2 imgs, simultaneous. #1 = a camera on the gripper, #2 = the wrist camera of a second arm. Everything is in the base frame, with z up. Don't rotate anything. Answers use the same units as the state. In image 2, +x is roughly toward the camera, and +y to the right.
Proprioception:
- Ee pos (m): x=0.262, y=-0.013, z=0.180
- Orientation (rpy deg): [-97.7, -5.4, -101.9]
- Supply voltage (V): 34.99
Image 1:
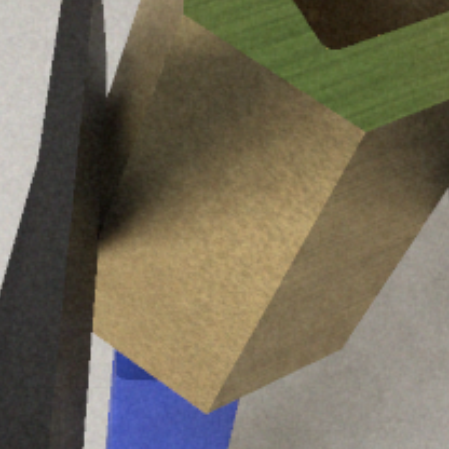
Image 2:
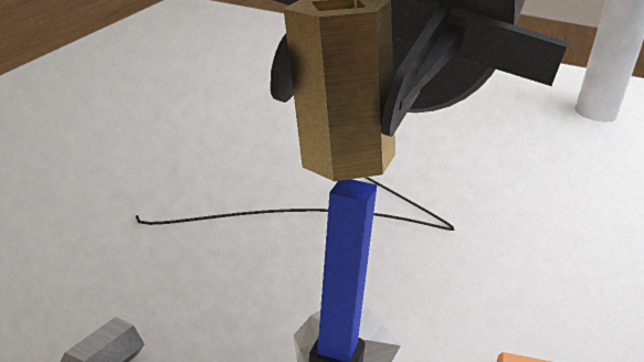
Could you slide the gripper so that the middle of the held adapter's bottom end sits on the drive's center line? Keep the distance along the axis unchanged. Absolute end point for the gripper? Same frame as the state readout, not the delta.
x=0.261, y=-0.011, z=0.180
